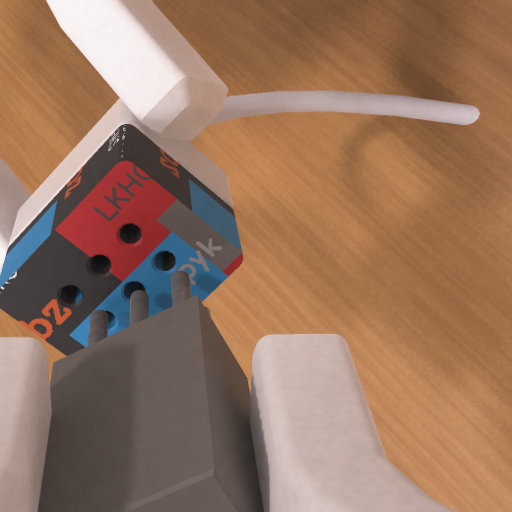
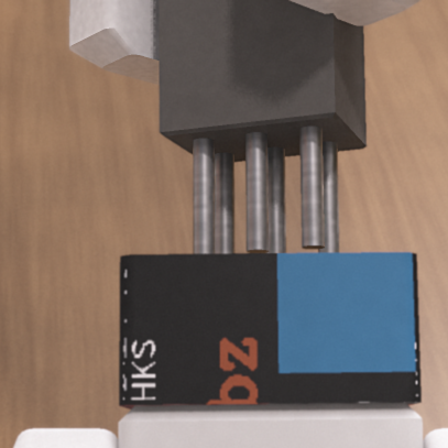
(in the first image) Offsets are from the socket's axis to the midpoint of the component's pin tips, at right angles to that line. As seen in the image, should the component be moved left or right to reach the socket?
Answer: Left

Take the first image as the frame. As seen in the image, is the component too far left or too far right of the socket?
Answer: Too far right

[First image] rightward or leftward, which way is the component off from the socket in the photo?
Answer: rightward

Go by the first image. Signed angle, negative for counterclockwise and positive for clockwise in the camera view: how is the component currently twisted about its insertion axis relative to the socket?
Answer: 20°

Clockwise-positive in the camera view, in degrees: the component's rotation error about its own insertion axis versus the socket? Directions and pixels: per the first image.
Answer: 20°

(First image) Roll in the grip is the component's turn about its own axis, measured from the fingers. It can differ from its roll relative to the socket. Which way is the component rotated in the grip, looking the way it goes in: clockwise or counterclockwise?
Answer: counterclockwise

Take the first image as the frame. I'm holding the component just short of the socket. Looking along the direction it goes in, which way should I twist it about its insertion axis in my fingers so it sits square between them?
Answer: Clockwise

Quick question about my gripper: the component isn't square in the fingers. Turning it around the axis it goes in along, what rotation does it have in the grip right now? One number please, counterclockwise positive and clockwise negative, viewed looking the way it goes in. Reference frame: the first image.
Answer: 28°

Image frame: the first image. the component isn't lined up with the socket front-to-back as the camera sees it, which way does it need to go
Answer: forward, toward the camera
